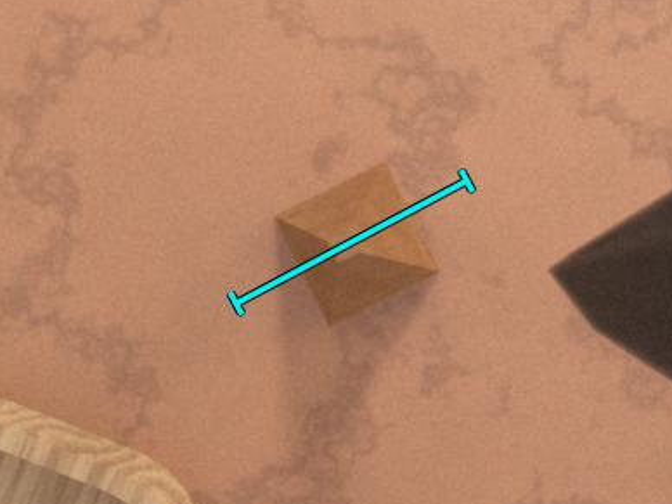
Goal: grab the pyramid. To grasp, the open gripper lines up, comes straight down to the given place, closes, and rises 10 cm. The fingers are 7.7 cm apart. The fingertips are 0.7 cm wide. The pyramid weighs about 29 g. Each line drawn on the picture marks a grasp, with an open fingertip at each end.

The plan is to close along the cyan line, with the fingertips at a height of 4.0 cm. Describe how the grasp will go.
It's held firmly, and lifts cleanly.
